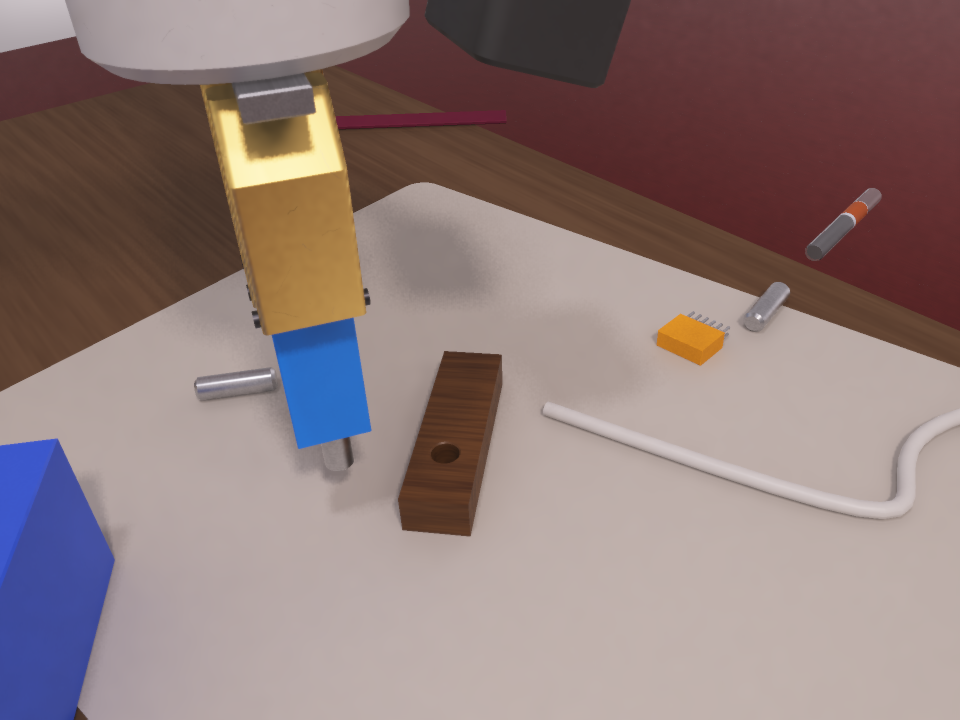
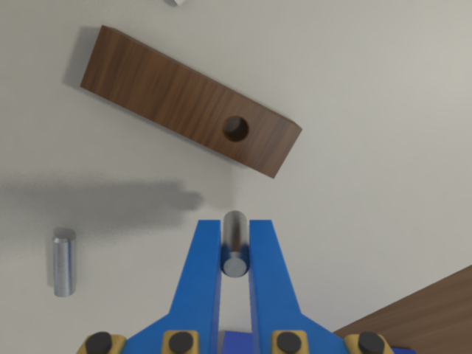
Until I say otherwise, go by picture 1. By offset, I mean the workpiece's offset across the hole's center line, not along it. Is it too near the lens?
Yes

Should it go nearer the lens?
No

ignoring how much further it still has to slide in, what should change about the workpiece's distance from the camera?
make it farther

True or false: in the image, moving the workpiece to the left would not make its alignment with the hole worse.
False

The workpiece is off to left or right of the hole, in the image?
Left

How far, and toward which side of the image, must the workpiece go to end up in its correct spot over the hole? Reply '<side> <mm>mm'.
right 35.7mm
